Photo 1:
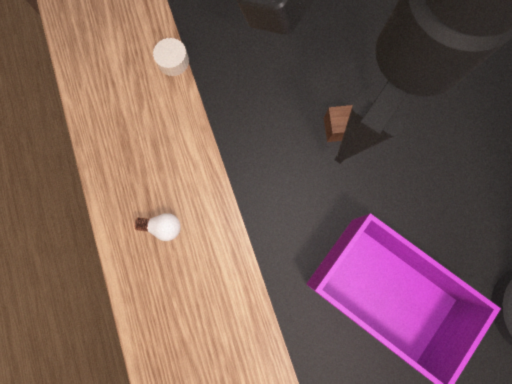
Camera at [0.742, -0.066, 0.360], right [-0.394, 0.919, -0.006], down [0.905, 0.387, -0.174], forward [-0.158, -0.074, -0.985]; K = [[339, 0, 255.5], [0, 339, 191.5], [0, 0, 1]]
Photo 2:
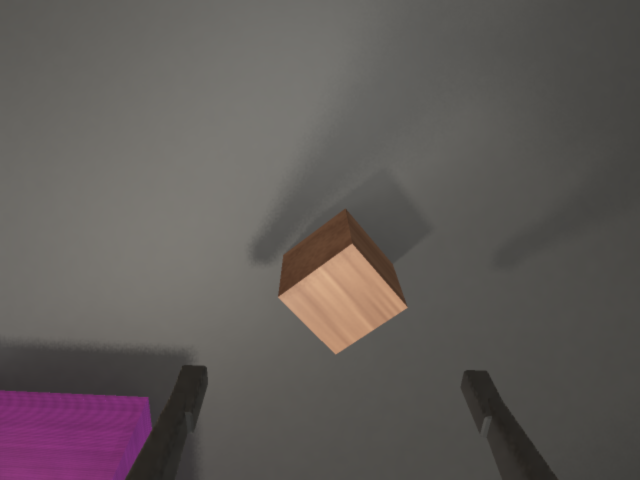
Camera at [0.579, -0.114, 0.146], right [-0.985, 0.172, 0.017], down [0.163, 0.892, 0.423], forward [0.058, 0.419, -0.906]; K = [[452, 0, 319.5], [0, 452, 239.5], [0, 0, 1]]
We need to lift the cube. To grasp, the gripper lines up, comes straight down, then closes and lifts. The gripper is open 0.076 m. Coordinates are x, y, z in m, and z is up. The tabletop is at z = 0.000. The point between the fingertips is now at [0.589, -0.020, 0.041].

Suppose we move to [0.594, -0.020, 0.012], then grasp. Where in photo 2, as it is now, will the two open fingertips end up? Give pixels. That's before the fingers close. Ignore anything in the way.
[209, 321] and [422, 325]

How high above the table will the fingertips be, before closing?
0.012 m

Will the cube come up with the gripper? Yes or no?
No

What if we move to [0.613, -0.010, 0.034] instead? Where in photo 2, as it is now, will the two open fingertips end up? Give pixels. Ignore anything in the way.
[147, 394] and [381, 398]

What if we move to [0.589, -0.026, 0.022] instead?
[214, 321] and [443, 326]
